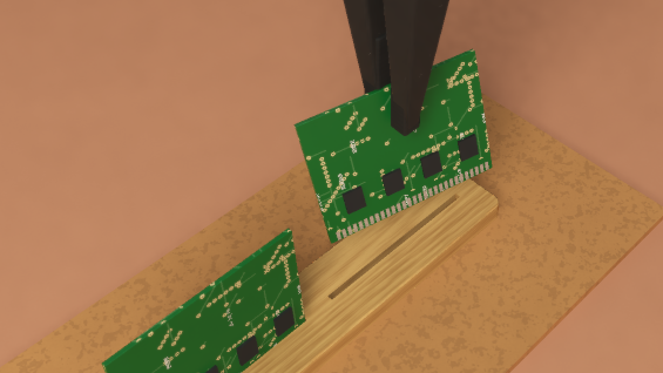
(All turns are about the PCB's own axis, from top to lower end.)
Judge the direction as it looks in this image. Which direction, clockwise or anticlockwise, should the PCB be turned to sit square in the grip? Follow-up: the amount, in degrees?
anticlockwise, 18°
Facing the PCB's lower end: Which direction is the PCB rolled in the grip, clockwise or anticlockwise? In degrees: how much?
anticlockwise, 18°
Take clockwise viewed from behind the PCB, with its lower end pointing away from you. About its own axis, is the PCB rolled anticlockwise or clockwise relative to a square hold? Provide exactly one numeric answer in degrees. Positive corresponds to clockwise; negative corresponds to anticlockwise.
18
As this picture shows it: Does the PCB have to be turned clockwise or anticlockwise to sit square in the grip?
anticlockwise
